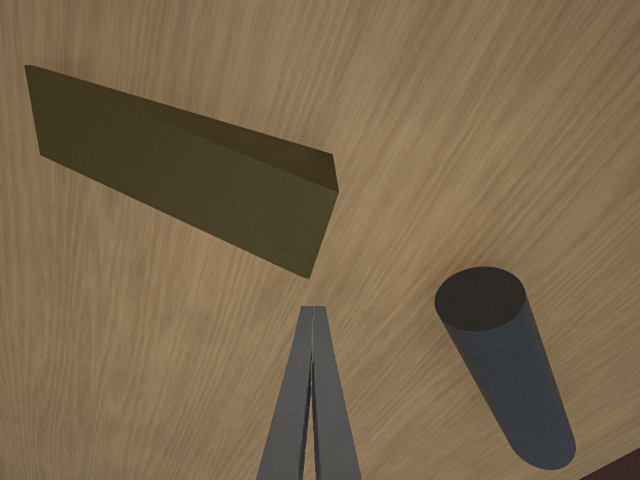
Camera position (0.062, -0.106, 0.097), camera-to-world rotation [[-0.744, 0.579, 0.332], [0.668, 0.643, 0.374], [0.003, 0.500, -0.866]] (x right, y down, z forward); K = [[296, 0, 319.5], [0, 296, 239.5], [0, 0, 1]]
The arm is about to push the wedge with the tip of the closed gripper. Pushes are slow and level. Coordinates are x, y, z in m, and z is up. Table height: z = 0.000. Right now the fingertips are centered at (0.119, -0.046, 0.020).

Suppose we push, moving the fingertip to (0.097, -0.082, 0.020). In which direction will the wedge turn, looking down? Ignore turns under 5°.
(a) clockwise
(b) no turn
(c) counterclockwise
c
